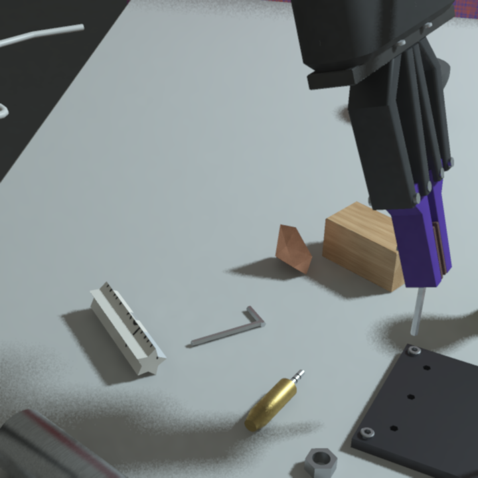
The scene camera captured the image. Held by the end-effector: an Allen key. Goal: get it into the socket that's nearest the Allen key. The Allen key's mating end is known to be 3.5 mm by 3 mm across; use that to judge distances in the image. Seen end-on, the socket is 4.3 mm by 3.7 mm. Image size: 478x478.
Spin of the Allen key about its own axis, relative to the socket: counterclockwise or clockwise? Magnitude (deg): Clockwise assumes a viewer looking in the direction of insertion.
Hard to tell from this view: somewhere between 23 degrees clockwise and 28 degrees counterclockwise. A closer look or another angle would help.
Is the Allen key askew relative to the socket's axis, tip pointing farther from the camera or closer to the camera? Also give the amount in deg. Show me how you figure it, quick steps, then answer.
Tip at [413, 334]
20 mm back along its center line: [420, 297]
If it were straight, that would be at [419, 299]
The difference has a component of 2.1 px farther from the camera
At about 1.25 px/mm, that's 2.1 / 1.25 = 1.7 mm
Its rear end leans asin(1.7 / 20) = 5° that way, so its tip points closer to the camera
Answer: Closer, 5 degrees
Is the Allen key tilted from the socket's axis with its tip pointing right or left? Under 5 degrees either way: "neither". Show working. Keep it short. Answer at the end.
Tip at [413, 334]
20 mm back along its center line: [420, 297]
If it were straight, that would be at [419, 299]
The difference has a component of 0.8 px right
At about 2.22 px/mm, that's 0.8 / 2.22 = 0.4 mm
Its rear end leans asin(0.4 / 20) = 1° that way, so its tip points left
Answer: neither
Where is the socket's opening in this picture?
[411, 396]
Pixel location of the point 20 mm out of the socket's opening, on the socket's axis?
[416, 365]
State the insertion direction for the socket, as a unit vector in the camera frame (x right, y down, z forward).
[-0.03, 0.84, 0.54]
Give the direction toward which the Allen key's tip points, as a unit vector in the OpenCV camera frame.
[-0.07, 0.88, 0.47]
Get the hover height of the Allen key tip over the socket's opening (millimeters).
37.7 mm
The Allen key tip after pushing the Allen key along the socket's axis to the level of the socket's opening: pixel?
[404, 395]
